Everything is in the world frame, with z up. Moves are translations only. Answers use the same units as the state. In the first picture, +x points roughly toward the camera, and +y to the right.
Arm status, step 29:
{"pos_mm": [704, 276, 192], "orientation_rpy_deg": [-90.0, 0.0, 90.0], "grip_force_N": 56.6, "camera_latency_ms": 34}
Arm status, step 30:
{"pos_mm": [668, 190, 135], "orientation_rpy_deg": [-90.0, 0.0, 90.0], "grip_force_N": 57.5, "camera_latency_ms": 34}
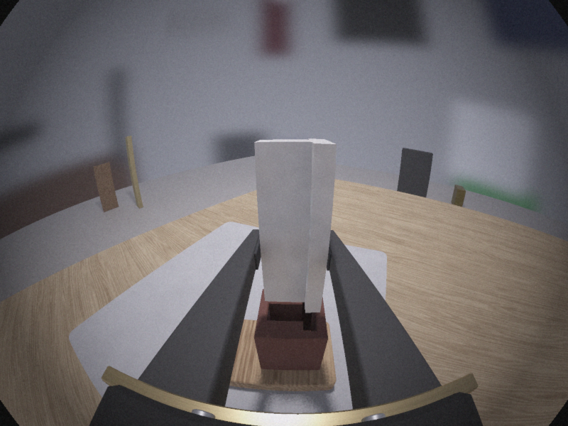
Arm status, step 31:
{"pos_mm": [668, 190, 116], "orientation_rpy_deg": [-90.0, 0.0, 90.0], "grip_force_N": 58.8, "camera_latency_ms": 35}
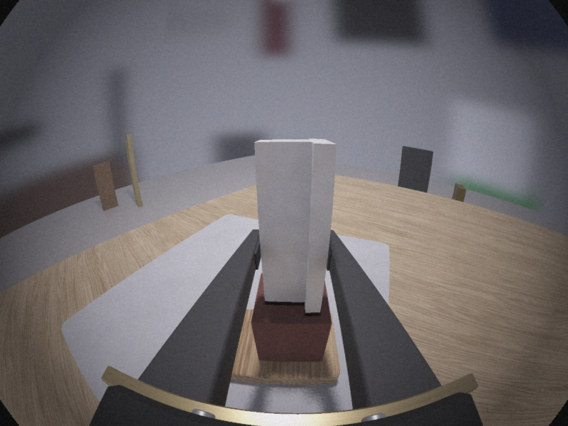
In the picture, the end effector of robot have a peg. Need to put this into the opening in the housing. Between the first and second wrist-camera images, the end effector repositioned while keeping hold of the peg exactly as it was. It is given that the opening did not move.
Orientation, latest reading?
[-90.0, 0.0, 90.0]
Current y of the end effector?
190 mm
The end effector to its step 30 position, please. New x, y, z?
[668, 190, 135]
